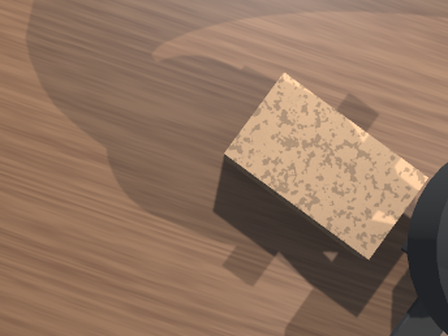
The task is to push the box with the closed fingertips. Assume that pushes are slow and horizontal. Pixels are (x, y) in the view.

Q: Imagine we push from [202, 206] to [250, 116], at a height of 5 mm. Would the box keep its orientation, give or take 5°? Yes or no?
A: No
